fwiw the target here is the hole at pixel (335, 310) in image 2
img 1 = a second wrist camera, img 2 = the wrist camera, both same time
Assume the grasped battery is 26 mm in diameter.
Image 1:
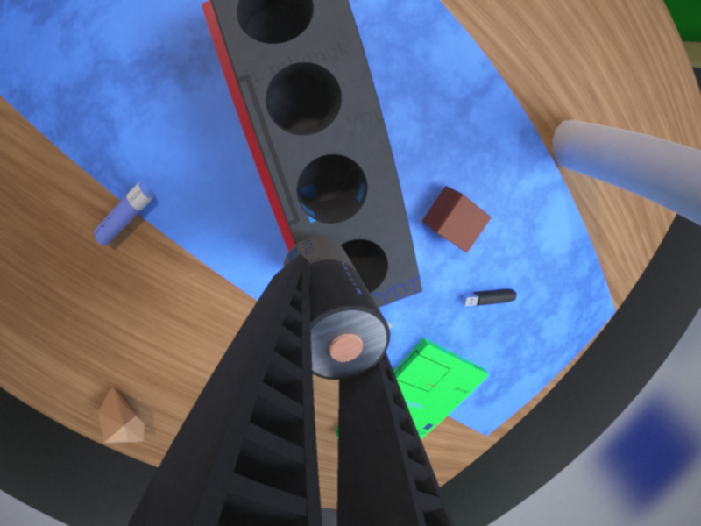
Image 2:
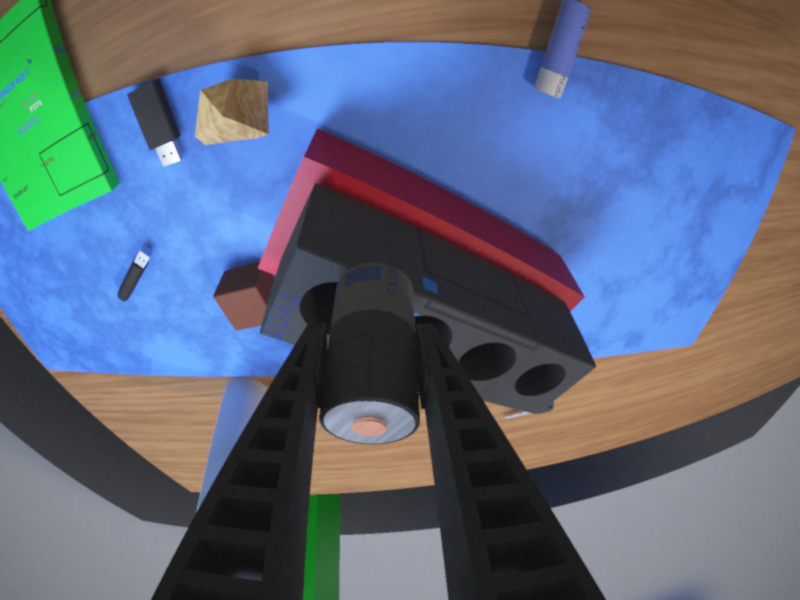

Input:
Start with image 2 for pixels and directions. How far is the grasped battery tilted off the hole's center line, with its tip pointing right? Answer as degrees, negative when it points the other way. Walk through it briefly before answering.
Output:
Tip at (374, 291)
50 mm back along its center line: (369, 424)
If it were straight, that would be at (376, 421)
The difference has a component of 7.1 px left
At about 3.93 px/mm, that's 7.1 / 3.93 = 1.8 mm
Its rear end leans asin(1.8 / 50) = 2° that way, so its tip points right
Final answer: 2

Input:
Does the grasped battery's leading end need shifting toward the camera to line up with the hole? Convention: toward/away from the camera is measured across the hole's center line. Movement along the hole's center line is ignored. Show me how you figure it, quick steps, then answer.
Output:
Image 2: tip at (374, 291), hole at (335, 310)
Image 1: tip at (315, 267), hole at (357, 269)
Let g be the gap along the axis, d the offset away from image 2's camera, and s the offset to the right in image 2
s ≈ 13.3 mm
In image 2 it looks -7.6 mm out along the axis: 0.69 g + 0.72 d - 0.05 s = -7.6
In image 1 it looks -14.3 mm across the axis (right is positive): 0.97 d - 0.26 s = -14.3
Solving: g = 1.6 mm, d = -11.2 mm
Final answer: No

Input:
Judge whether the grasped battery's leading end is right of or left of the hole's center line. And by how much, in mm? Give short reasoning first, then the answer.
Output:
Tip at (374, 291), hole at (335, 310)
Gap along the axis ≈ 1.6 mm
Pushed straight in, it lands at (374, 288)
Its miss has a component of 37.9 px right
Scale that way ≈ 2.84 px/mm
Offset = 37.9 / 2.84 = 13.3 mm
Final answer: Right, 13.3 mm

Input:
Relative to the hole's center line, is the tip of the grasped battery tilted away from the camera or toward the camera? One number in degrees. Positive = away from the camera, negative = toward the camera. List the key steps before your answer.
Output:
If it were straight, the grasped battery would be seen about 41° from end-on
It's seen about 43° from end-on
Its rear end leans 43 - 41 = 2° away from the camera, so its tip points toward the camera
Final answer: -2
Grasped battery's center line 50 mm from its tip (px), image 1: (345, 346)
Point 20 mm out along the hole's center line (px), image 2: (332, 352)
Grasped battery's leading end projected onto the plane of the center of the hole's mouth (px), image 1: (315, 265)
